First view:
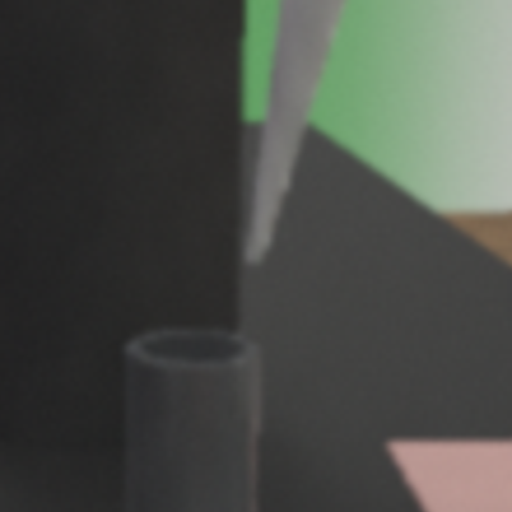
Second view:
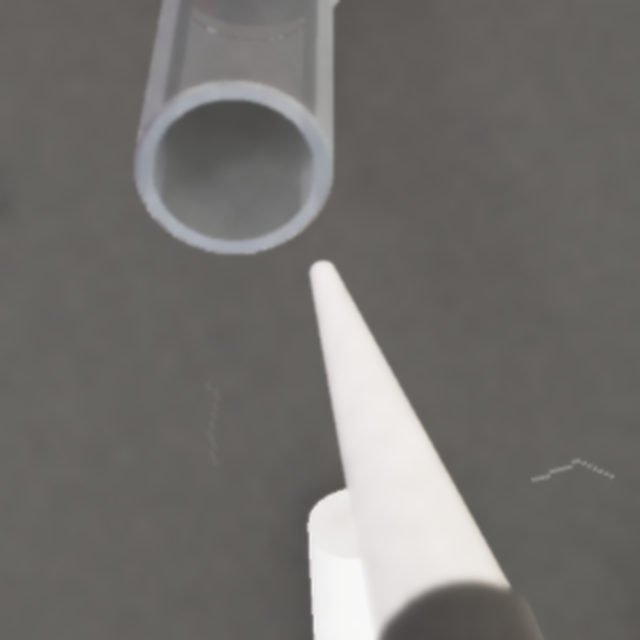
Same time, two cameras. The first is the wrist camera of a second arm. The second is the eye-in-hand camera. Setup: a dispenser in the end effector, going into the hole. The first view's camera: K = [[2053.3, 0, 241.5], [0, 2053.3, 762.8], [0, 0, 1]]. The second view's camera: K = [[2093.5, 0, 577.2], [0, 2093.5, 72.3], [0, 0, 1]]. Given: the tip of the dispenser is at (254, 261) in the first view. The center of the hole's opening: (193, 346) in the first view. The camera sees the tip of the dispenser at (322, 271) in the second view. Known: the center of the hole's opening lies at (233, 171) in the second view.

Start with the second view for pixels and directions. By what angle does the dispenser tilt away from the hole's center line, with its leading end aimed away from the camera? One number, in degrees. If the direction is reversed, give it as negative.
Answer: -2

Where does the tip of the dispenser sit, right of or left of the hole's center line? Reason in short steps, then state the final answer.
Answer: Leading end at (322, 271), hole at (233, 171)
Gap along the axis ≈ 13.0 mm
Pushed straight in, it lands at (322, 201)
Its miss has a component of 90.2 px right
Scale that way ≈ 10.76 px/mm
Offset = 90.2 / 10.76 = 8.4 mm
Answer: right

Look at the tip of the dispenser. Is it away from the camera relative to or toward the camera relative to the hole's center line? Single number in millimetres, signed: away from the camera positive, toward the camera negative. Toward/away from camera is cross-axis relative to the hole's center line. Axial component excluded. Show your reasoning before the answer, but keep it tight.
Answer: The second view: leading end at (322, 271), hole at (233, 171)
The first view: leading end at (254, 261), hole at (193, 346)
Let g be the gap along the axis, d the offset away from the second view's camera, and s the offset to the right in the second view
s ≈ 8.4 mm
In the second view it looks 8.3 mm out along the axis: 0.47 g + 0.88 d - 0.04 s = 8.3
In the first view it looks 11.5 mm out along the axis: 0.96 g - 0.27 d - 0.03 s = 11.5
Solving: g = 13.0 mm, d = 2.8 mm
Answer: 2.8

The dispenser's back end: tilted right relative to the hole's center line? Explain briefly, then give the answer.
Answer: Leading end at (322, 271)
30 mm back along its center line: (395, 481)
If it were straight, that would be at (320, 474)
The difference has a component of 76.1 px right
At about 13.14 px/mm, that's 76.1 / 13.14 = 5.8 mm
Its back end leans asin(5.8 / 30) = 11° that way, so its leading end points left
Answer: yes
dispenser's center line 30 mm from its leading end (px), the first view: (304, 34)
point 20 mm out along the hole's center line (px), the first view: (195, 201)
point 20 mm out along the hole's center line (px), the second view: (223, 282)
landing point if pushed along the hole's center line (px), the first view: (251, 355)

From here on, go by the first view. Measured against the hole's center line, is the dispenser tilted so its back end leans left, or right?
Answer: right
